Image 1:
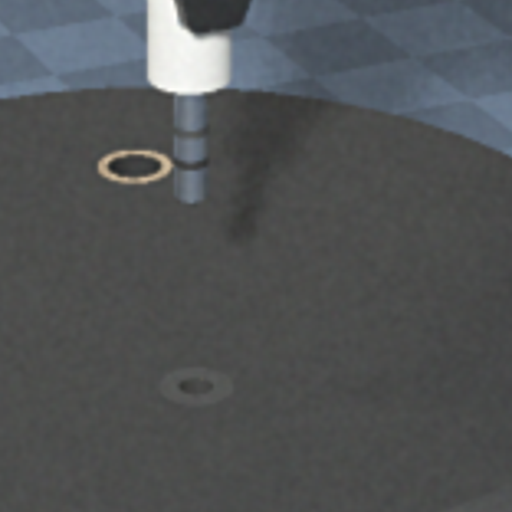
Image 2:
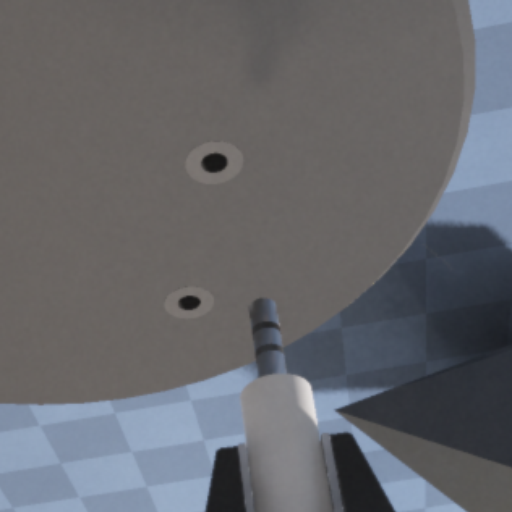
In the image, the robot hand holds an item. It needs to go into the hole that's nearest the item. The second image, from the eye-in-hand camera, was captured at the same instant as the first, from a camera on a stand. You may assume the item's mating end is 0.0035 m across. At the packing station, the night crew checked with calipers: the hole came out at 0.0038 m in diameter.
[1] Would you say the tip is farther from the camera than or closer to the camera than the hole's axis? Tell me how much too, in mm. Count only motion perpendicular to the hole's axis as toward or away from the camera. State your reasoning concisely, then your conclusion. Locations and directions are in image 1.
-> Image 1: tip at (191, 199), hole at (196, 386)
Image 2: tip at (261, 303), hole at (214, 162)
Let g be the gap along the axis, d the offset away from image 1's camera, and s the offset to the right in image 1
s ≈ -0.3 mm
In image 1 it looks 19.4 mm out along the axis: 0.87 g + 0.5 d = 19.4
In image 2 it looks 3.6 mm across the axis (right is positive): -0.93 d + 0.36 s = 3.6
Solving: g = 24.6 mm, d = -4.0 mm
Answer: Closer, 4.0 mm
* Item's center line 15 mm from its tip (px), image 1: (190, 67)
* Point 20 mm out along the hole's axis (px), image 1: (194, 222)
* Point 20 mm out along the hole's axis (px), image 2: (228, 271)
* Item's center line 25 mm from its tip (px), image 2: (287, 473)
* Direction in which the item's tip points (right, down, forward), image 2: [-0.08, -0.81, 0.58]
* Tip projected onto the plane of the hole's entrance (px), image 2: (240, 168)
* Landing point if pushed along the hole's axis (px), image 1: (193, 405)
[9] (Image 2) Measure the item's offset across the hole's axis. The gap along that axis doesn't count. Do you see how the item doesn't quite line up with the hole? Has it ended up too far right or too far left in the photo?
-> It's ended up too far right.
